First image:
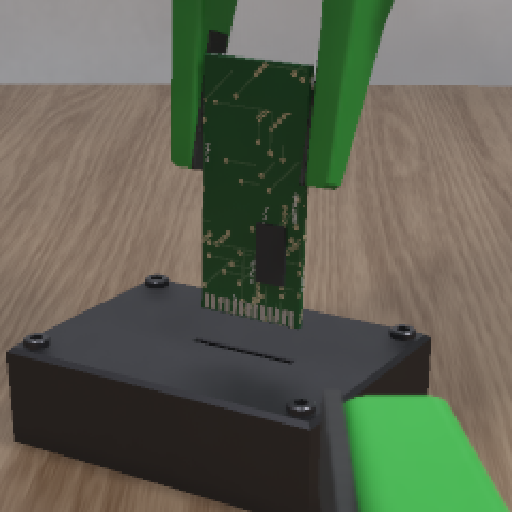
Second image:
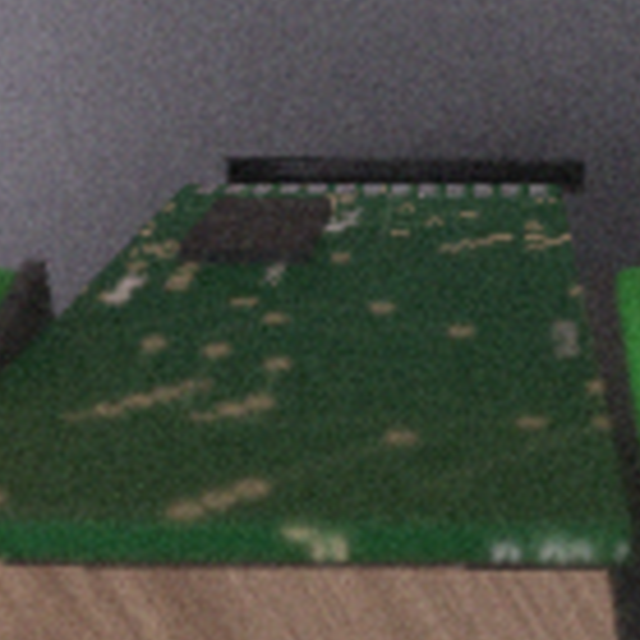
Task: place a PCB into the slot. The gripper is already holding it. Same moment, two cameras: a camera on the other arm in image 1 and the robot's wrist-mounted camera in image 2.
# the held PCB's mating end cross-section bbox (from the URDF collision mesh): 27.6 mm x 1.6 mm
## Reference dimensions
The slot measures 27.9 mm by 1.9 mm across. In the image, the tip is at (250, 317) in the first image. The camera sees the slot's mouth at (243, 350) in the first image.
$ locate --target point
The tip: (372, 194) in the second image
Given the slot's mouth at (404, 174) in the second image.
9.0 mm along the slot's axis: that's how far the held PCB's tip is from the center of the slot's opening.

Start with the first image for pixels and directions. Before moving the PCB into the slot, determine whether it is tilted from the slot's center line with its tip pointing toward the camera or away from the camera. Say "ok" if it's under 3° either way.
ok

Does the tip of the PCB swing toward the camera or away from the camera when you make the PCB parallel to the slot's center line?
away

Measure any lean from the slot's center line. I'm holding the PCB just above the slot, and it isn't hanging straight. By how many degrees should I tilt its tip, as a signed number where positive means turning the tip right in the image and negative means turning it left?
2°

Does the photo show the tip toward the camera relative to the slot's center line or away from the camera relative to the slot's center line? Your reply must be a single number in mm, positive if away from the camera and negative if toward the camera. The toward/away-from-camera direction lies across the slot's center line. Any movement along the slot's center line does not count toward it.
-1.0

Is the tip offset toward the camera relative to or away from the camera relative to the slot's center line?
toward
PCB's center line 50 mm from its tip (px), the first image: (256, 108)
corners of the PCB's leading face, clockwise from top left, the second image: (185, 183), (558, 183), (558, 205), (186, 204)
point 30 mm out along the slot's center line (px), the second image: (381, 250)
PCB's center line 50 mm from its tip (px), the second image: (285, 434)
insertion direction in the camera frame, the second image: [0.00, -0.25, 0.97]
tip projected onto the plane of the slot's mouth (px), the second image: (379, 175)
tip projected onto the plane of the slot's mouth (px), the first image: (250, 352)

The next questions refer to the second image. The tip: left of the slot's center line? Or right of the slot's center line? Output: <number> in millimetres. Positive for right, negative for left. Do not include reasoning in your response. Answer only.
-2.0

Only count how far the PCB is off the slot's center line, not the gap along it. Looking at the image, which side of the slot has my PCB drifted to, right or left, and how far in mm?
Left, 2.0 mm
